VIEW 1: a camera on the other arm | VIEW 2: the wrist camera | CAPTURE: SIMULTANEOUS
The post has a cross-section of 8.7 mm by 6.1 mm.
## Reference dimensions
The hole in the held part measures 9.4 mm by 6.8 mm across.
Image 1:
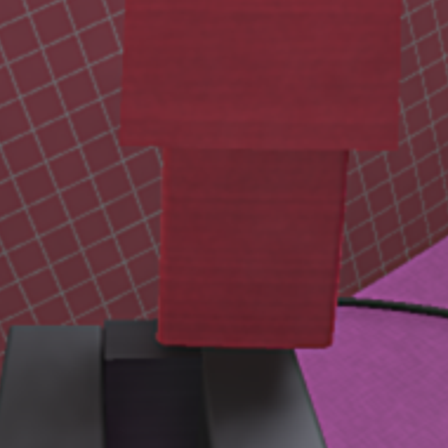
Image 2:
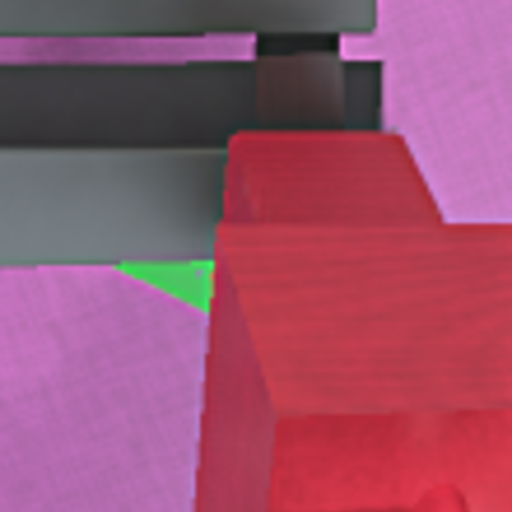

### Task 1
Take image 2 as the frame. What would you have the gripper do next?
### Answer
Swing the held part's rear end 10° left, pivoting on its leading end. Roll it 7° counterclockwise, as seen from its rear end. Move the held part 0.6 mm left and 8.4 mm toward the camera. Then slide it straight on.
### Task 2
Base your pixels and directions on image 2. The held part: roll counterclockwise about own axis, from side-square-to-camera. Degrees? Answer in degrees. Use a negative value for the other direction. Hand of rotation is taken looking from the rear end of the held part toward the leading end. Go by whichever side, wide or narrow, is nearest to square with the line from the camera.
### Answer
-23
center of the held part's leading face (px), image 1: (244, 317)
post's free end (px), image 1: (152, 338)
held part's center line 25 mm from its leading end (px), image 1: (256, 52)
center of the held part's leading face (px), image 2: (308, 226)
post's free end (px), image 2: (299, 110)
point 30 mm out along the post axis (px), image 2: (300, 337)
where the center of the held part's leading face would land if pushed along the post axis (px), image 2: (308, 214)
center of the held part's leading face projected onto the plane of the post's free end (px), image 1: (242, 332)
